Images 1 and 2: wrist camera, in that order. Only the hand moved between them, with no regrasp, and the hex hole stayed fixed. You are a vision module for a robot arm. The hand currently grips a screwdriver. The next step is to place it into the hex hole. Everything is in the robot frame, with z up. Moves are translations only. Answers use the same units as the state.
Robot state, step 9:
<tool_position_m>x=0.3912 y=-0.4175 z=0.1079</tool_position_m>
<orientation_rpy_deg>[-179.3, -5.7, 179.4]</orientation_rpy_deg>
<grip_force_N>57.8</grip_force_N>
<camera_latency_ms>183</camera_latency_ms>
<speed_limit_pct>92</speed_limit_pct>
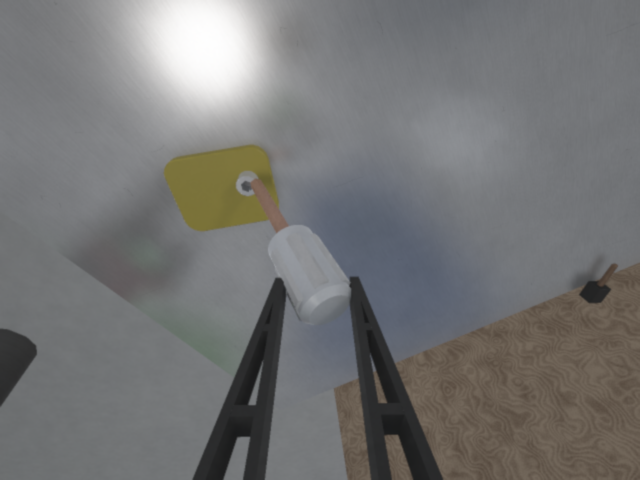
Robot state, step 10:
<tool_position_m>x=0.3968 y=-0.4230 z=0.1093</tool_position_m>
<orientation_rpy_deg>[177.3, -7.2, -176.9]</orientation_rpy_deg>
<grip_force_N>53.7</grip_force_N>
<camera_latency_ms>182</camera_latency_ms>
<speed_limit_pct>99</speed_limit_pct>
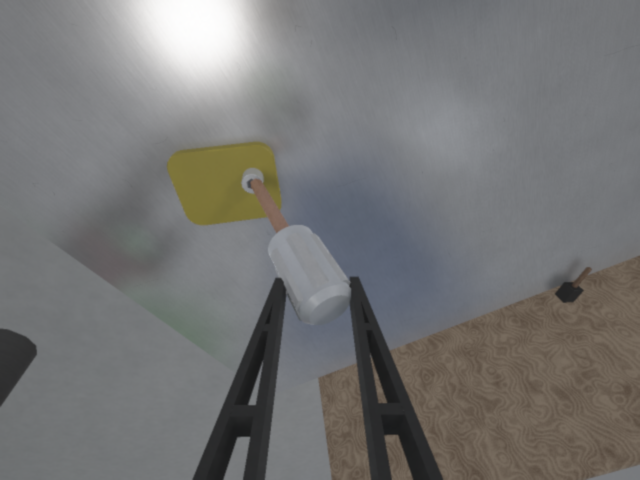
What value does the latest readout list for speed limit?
99%
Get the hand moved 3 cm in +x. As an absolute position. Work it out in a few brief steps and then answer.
Now at x=0.3968 y=-0.4230 z=0.1093
Move by x=0.0300 y=0.0000 z=0.0000
x: 0.3968 + 0.0300 = 0.4268
y: -0.4230 + 0.0000 = -0.4230
z: 0.1093 + 0.0000 = 0.1093
Answer: x=0.4268 y=-0.4230 z=0.1093
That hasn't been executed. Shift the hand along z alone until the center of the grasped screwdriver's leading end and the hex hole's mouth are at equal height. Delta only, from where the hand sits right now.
x=0.0000 y=0.0000 z=-0.0031
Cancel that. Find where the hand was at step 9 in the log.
x=0.3912 y=-0.4175 z=0.1079
